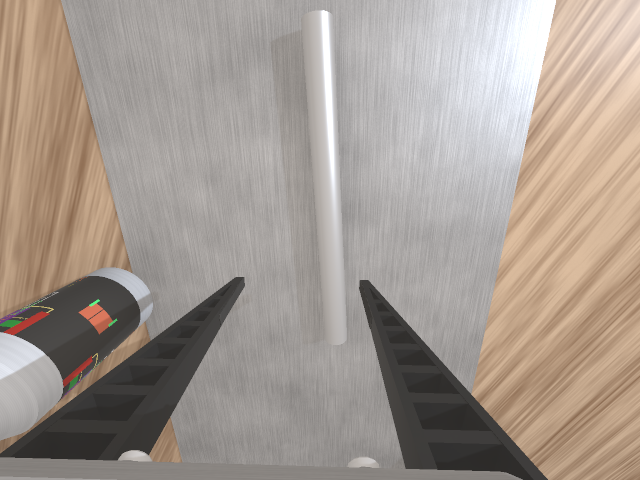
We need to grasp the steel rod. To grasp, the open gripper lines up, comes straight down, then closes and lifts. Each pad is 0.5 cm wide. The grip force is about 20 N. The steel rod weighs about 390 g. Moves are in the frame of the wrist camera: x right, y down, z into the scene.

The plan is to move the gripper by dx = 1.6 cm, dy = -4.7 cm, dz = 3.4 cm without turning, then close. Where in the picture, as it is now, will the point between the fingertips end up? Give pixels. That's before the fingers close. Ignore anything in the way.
(329, 203)

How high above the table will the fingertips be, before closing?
0.8 cm

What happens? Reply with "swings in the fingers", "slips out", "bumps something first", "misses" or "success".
success
